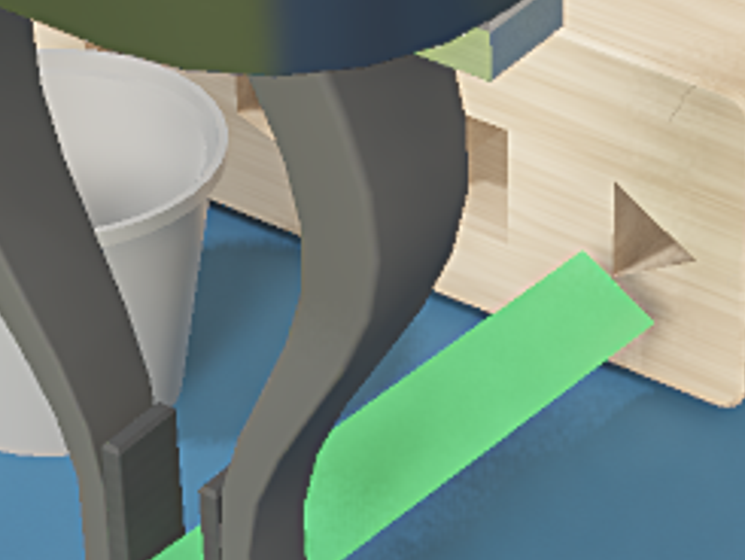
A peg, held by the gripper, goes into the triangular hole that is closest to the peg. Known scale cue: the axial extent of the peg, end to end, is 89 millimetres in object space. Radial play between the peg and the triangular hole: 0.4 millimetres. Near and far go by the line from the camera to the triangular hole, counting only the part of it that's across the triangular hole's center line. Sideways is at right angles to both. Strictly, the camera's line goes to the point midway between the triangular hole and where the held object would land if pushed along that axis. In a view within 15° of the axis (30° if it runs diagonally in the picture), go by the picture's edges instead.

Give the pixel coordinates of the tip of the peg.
(609, 300)
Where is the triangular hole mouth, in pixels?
(640, 239)
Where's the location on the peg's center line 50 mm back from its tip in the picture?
(329, 507)
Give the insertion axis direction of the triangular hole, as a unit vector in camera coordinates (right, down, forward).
[0.53, -0.41, 0.74]
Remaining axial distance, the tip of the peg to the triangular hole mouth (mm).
6 mm
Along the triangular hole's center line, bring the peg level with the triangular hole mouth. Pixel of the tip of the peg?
(639, 276)
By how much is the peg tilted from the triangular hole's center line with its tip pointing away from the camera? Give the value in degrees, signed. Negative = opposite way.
-1
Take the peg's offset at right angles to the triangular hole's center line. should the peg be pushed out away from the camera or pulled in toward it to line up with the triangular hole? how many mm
pulled in toward the camera, 4 mm
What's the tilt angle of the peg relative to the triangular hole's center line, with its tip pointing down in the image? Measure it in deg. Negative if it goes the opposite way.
+1
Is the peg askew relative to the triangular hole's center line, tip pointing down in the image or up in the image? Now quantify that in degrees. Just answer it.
down, 1°
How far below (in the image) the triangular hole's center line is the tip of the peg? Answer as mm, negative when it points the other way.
+3
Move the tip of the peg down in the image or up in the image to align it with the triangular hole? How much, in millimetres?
up, 3 mm
